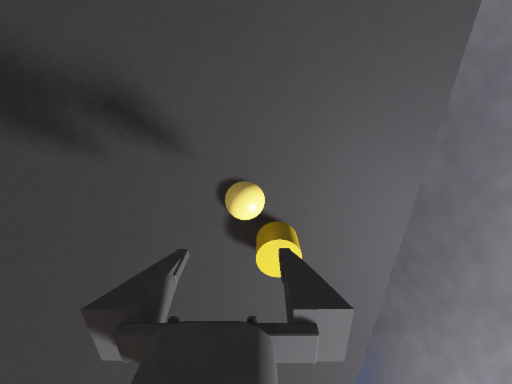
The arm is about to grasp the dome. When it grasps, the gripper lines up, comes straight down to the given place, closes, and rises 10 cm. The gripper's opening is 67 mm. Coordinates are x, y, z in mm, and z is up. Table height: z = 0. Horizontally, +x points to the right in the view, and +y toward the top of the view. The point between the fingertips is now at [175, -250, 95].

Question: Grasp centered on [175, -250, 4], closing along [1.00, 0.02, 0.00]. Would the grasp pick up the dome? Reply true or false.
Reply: true
